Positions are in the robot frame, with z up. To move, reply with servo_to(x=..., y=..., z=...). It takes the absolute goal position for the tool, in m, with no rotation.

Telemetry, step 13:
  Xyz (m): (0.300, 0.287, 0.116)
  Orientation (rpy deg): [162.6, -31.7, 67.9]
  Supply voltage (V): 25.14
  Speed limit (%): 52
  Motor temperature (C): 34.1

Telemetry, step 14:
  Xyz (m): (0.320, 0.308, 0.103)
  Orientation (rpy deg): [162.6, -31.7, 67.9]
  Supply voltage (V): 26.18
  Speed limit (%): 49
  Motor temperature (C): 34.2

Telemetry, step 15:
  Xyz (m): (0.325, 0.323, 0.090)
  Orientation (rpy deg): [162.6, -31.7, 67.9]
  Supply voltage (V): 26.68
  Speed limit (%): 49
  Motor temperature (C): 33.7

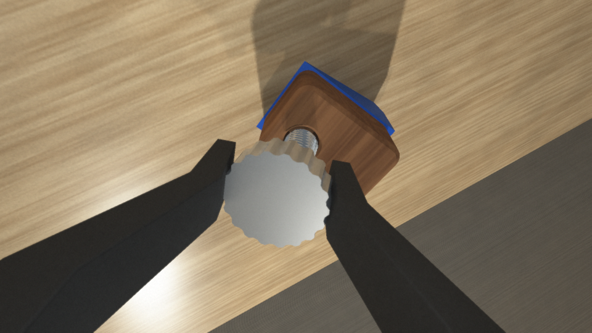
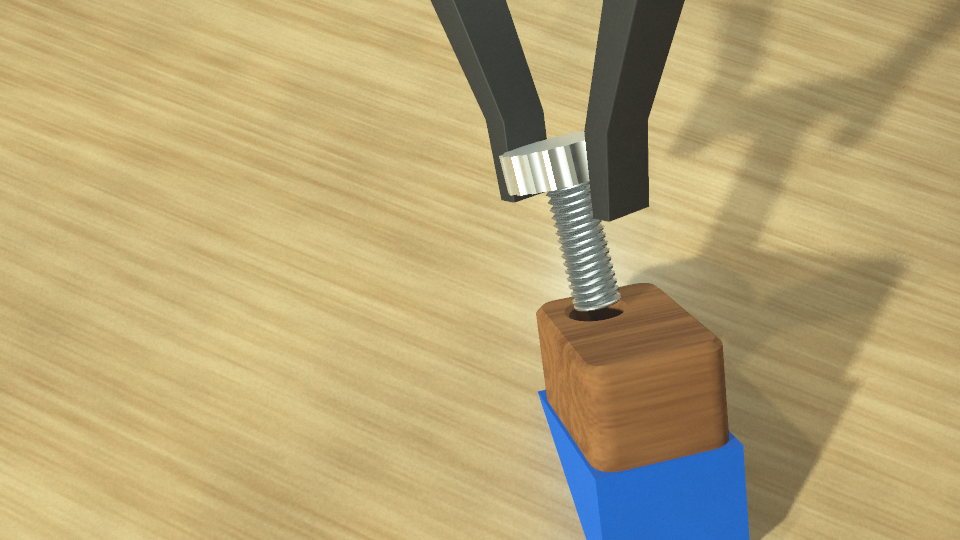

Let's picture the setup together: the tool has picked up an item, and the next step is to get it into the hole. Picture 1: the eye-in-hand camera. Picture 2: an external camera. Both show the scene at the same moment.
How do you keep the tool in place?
servo_to(x=0.325, y=0.323, z=0.090)

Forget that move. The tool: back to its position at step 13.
servo_to(x=0.300, y=0.287, z=0.116)

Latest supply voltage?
26.68 V
